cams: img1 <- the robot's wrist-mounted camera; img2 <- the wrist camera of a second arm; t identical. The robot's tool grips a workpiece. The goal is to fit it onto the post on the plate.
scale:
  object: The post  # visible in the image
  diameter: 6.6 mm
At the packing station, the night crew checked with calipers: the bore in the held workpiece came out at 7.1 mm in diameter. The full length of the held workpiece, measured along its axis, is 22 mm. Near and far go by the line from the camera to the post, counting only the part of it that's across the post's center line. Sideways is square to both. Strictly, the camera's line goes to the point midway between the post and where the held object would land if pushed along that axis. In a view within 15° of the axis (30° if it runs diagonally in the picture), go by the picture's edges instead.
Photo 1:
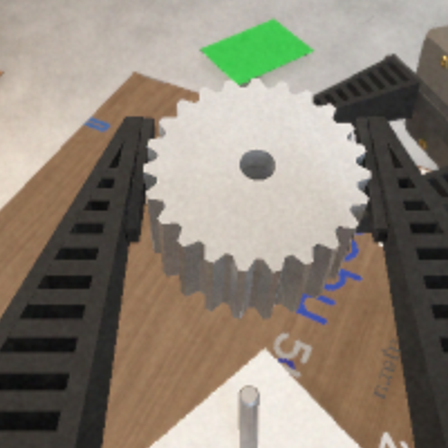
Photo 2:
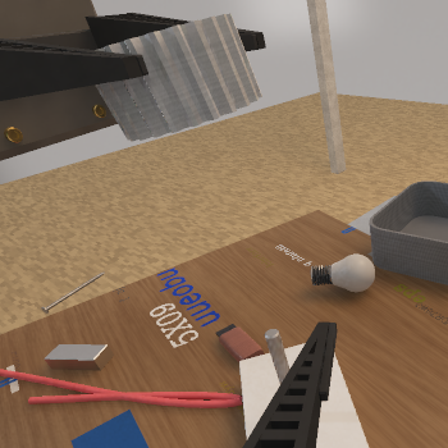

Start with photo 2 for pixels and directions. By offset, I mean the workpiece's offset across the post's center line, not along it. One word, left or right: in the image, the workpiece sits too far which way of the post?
left

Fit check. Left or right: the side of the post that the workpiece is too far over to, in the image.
Left

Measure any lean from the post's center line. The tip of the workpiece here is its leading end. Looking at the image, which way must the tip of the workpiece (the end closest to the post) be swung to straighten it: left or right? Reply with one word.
left

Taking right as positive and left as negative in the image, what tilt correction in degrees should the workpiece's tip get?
-9°

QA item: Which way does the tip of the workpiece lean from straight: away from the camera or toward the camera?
The tip leans 5° toward the camera.

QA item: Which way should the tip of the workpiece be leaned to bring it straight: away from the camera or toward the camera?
The tip should be leaned 5° away from the camera.

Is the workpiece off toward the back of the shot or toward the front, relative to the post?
Toward the back

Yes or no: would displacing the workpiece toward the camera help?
Yes

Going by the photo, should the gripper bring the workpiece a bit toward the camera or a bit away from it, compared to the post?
A bit toward the camera, 2 mm.
